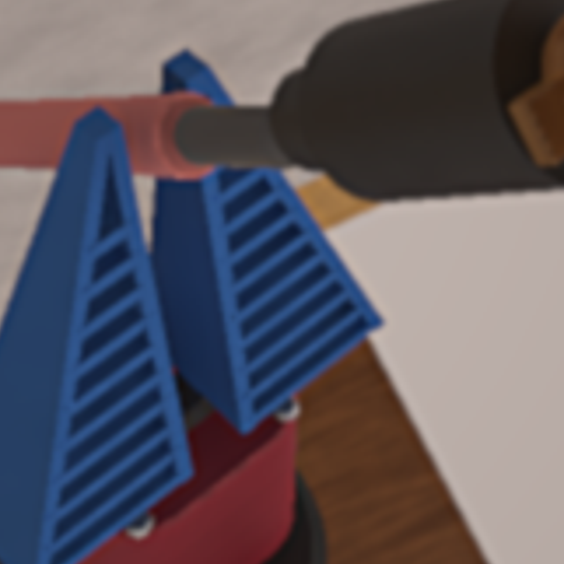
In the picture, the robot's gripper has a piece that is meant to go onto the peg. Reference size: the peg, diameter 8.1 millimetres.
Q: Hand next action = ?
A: Tilt the piece's back end 5° toward the bottom of the picture, pivoting on its leading end. Shift the piece 2.0 mm toward the bottom of the picture and 5.2 mm to the far side. Then push it straight on.
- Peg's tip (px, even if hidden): [293, 136]
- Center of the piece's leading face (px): [312, 119]
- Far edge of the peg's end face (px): [309, 136]
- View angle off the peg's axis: 37°
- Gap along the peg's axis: 10.6 mm
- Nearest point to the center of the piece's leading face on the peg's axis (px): [349, 137]
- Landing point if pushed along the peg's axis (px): [257, 119]
